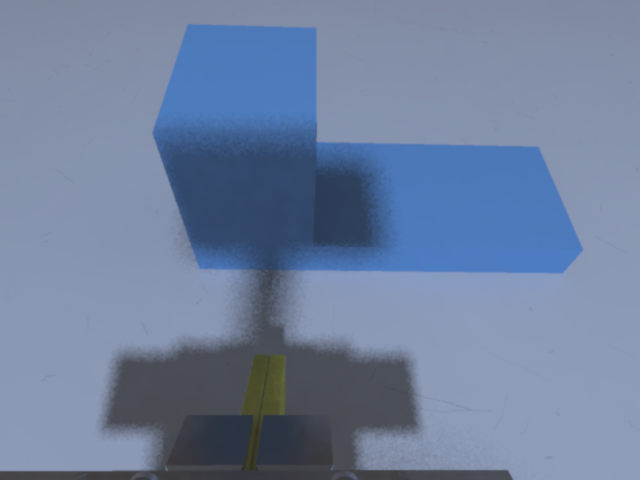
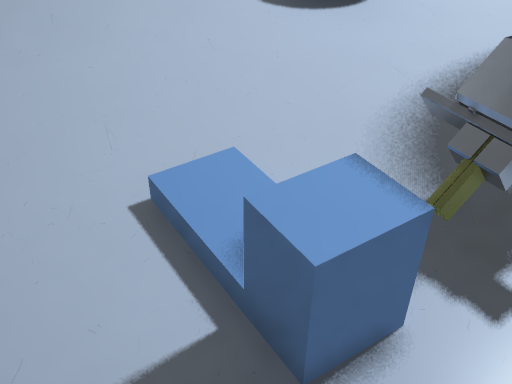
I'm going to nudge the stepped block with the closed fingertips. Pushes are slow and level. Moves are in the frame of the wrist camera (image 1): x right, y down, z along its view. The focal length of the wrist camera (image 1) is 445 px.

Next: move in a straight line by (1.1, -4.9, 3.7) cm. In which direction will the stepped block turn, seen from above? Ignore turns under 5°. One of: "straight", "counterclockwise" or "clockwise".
straight

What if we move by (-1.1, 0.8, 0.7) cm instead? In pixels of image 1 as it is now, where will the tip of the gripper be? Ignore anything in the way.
(234, 396)

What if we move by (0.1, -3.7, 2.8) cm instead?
(280, 245)

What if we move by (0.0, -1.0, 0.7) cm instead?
(272, 337)

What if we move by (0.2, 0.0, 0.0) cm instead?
(278, 377)

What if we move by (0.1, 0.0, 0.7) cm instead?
(277, 370)
